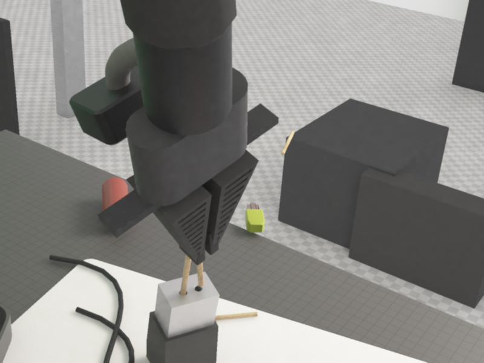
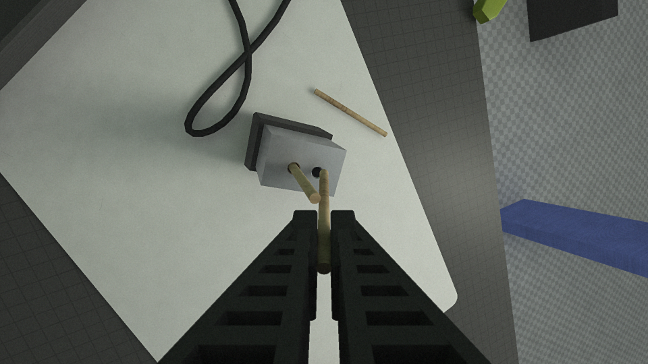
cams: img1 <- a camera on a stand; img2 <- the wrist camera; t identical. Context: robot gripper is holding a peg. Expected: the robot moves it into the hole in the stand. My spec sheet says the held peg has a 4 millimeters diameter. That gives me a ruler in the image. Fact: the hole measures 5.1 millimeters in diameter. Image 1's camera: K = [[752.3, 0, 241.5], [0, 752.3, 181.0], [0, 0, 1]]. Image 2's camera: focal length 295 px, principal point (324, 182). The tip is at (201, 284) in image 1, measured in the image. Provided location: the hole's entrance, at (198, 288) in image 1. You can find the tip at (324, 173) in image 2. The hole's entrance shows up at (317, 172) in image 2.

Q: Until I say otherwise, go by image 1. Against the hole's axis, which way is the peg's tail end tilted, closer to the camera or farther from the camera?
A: Closer

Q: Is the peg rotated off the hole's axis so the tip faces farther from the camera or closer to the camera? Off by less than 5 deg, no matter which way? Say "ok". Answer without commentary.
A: Farther

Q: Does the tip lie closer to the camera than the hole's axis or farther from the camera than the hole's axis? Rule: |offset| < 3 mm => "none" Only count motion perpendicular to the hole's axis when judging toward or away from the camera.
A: none

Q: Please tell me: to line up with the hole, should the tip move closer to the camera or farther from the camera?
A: Closer
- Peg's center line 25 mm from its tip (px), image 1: (199, 265)
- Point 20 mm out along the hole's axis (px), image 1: (201, 267)
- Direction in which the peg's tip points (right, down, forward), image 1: [-0.01, 0.60, 0.80]
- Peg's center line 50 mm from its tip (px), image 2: (324, 236)
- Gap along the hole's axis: 2.4 mm
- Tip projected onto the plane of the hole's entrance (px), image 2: (322, 171)
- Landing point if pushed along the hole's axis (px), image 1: (200, 286)
